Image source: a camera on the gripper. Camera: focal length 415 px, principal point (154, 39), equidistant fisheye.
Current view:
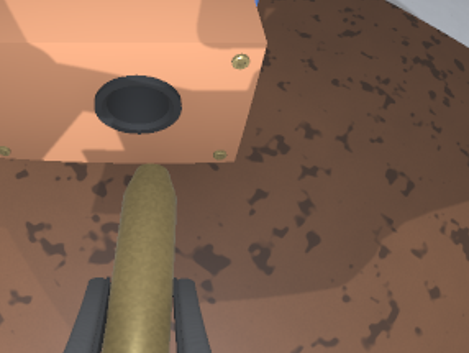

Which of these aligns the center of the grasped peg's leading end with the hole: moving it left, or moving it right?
Left
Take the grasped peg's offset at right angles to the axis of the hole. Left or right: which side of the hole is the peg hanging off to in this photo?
right
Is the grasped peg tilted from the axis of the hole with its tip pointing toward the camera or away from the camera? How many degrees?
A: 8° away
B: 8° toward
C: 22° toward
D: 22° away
A
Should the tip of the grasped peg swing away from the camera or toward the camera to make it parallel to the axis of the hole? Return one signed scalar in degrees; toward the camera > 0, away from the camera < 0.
8
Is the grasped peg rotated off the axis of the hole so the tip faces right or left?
Right
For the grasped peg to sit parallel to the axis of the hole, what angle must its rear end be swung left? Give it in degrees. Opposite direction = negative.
-4
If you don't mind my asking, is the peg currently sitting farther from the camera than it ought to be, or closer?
farther
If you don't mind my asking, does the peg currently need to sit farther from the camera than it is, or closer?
closer
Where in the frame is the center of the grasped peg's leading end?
(152, 173)
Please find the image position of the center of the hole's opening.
(137, 109)
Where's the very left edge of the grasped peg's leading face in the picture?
(135, 172)
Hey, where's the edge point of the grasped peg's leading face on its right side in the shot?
(169, 174)
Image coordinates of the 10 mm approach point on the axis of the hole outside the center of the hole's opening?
(136, 141)
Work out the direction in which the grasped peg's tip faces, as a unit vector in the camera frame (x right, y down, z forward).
[0.07, -0.57, 0.82]
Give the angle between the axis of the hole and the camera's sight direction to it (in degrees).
52°
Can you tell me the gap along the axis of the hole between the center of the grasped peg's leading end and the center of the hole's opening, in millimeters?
4.2 mm
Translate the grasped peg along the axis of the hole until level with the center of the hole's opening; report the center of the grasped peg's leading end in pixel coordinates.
(152, 162)
